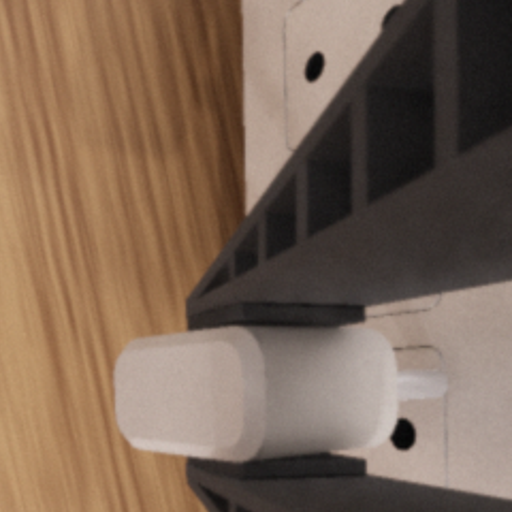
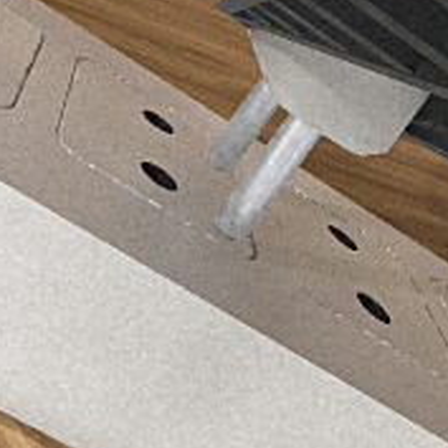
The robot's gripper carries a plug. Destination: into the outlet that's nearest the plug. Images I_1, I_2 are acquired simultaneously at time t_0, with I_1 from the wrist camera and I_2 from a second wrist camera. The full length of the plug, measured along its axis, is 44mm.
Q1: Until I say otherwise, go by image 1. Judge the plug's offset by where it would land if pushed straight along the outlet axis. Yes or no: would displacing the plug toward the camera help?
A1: No
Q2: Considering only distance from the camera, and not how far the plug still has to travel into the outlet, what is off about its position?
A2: It is too close to the camera
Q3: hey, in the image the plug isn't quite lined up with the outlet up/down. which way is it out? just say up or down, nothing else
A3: up
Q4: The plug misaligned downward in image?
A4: No
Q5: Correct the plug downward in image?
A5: Yes
